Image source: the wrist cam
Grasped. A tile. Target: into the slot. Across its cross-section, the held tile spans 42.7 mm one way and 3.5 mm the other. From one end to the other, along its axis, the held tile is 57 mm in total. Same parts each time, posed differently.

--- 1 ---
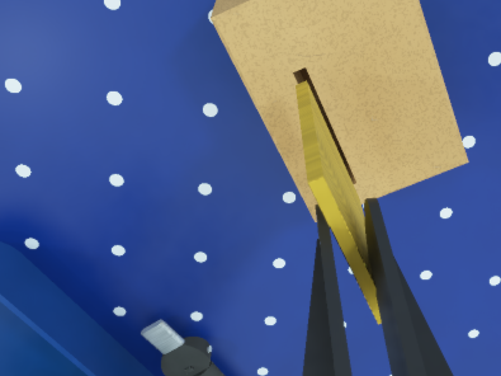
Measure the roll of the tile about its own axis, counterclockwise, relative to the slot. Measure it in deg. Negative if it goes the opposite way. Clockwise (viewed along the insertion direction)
0
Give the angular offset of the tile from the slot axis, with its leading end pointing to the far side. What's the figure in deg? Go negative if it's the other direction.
0
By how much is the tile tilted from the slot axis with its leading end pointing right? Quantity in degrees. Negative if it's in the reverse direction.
0
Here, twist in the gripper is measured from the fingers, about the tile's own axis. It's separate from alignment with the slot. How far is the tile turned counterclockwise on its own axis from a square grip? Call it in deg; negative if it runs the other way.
18
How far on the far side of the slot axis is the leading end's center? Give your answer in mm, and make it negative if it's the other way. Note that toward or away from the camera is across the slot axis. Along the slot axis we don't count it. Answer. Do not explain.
0
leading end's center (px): (329, 145)
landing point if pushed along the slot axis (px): (326, 130)
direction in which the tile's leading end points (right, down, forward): [-0.10, -0.53, 0.84]

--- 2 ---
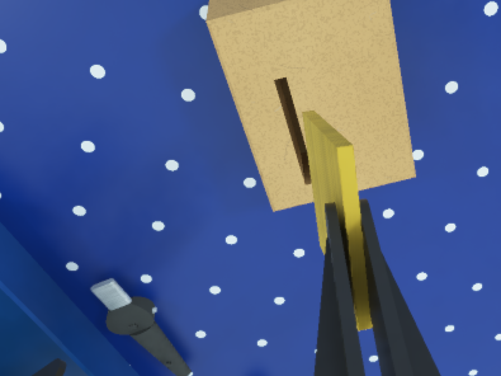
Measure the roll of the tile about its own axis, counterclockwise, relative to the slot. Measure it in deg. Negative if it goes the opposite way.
-8
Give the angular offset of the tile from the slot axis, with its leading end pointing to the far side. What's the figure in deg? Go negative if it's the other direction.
19
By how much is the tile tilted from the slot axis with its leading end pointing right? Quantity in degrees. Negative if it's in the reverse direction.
-6
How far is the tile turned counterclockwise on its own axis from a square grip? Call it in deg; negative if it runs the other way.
1
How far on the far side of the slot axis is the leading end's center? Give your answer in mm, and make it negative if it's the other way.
-1
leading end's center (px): (316, 180)
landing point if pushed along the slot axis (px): (308, 131)
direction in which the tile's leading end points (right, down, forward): [-0.18, -0.29, 0.94]

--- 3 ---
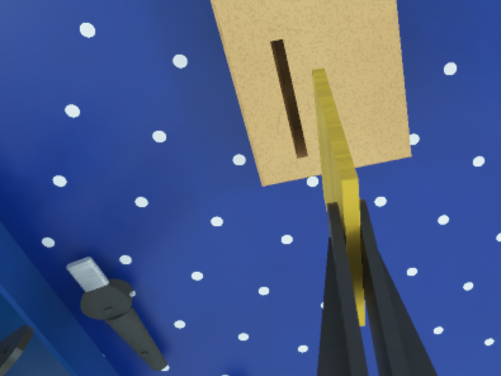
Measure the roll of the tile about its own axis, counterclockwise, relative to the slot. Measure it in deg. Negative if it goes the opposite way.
-5
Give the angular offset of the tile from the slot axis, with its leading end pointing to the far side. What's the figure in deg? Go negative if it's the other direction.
-2
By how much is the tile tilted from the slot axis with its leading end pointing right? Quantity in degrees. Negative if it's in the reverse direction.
-1
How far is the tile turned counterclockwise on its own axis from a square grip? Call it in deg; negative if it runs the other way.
0
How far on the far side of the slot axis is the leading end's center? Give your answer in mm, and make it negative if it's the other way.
0
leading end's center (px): (323, 136)
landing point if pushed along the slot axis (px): (315, 97)
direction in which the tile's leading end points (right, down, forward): [-0.13, -0.59, 0.80]
